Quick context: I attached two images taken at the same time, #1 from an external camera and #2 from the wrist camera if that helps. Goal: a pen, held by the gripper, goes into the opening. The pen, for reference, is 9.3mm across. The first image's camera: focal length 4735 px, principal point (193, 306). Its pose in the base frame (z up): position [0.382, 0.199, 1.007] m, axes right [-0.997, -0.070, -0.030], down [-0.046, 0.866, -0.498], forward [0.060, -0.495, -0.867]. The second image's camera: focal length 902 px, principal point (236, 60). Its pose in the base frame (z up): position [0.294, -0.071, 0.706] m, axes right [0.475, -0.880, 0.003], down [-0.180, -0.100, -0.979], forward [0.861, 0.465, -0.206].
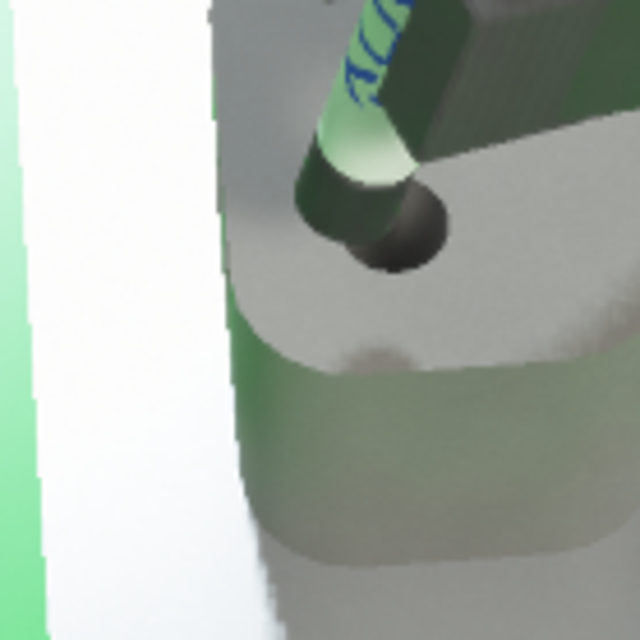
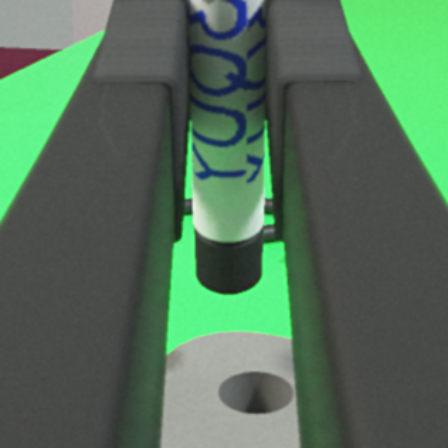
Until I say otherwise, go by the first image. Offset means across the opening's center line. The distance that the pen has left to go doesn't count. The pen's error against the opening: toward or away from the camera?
Toward
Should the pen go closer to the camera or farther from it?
Farther
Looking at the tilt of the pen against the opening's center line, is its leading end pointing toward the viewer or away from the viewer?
toward
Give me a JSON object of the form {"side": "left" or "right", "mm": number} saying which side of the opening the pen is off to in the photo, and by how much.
{"side": "left", "mm": 4.6}
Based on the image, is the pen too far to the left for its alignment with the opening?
Yes
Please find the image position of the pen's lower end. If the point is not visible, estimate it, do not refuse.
(342, 208)
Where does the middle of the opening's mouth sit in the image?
(394, 224)
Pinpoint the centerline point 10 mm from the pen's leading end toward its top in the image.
(370, 139)
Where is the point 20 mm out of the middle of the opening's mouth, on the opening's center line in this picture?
(395, 106)
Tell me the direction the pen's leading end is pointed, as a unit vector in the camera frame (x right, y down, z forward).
[-0.22, 0.58, 0.79]
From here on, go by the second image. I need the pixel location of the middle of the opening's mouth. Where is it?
(255, 392)
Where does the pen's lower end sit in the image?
(229, 277)
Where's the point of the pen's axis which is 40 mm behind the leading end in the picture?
(227, 12)
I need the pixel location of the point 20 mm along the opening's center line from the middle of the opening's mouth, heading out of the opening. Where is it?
(257, 251)
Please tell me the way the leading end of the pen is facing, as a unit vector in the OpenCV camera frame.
[0.00, 0.89, 0.46]
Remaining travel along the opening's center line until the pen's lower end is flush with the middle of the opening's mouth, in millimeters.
13.2 mm
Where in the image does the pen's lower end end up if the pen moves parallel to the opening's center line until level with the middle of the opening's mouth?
(228, 364)
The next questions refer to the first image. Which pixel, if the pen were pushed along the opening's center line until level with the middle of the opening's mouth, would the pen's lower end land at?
(342, 284)
